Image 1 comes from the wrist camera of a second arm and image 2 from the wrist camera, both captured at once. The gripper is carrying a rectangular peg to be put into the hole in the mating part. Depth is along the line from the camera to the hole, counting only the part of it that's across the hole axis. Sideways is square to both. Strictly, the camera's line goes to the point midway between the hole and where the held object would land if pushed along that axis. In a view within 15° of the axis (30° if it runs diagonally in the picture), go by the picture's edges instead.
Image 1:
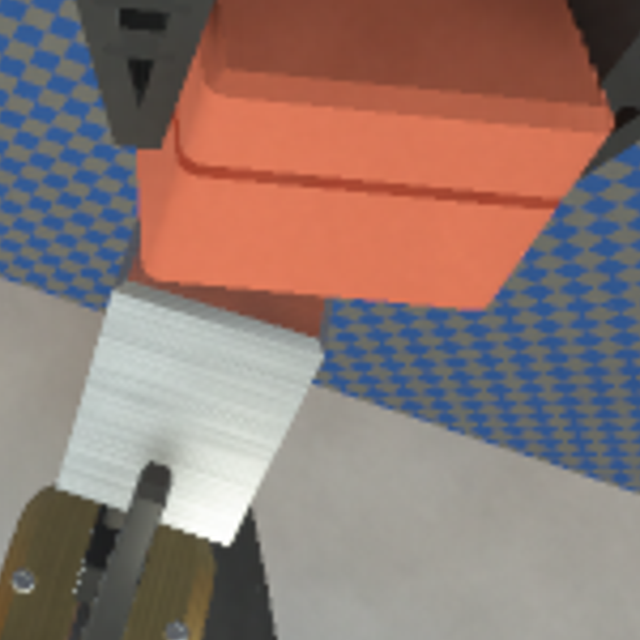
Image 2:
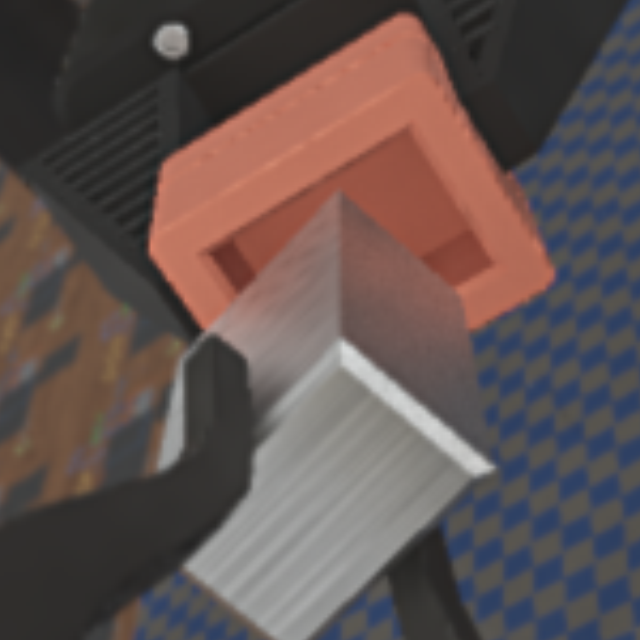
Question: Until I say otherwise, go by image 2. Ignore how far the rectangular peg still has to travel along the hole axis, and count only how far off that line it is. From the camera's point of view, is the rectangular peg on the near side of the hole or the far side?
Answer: The far side.
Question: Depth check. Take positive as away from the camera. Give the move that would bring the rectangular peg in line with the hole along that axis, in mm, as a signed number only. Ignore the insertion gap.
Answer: -1.4
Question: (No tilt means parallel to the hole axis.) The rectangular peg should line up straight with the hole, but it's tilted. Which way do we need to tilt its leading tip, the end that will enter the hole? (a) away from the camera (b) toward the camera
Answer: b
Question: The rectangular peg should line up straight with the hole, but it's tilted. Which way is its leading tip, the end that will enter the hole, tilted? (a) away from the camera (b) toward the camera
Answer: a
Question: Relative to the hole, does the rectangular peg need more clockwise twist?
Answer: Yes.
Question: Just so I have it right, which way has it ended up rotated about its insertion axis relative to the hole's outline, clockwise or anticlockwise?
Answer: Anticlockwise
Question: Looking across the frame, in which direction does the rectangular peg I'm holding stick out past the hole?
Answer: To the left.
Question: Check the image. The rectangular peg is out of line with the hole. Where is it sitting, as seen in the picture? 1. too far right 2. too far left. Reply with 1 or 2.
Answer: 2
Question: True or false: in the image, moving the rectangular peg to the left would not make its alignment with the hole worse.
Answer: False
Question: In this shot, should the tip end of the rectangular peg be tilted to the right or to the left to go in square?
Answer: It should be tilted to the left.
